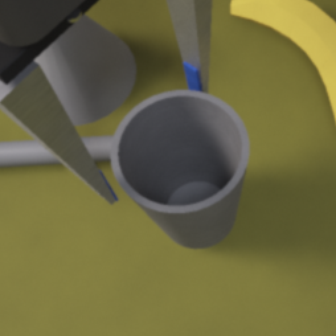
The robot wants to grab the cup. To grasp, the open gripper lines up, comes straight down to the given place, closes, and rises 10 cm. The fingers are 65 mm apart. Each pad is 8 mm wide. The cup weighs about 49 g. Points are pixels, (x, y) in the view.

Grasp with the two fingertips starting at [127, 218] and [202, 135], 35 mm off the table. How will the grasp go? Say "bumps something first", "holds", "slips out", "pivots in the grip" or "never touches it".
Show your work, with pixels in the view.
Way in: clear.
The fingers overlap it by 48 mm from their tips.
Width at the pads: 57 mm
Once gripped, the pads press on it about 20° from head-on.
Weight: about 49 g
Center of mass: [190, 186], 17 mm horizontally from the middle of where it's gripped
The pads can hold that.
Answer: holds
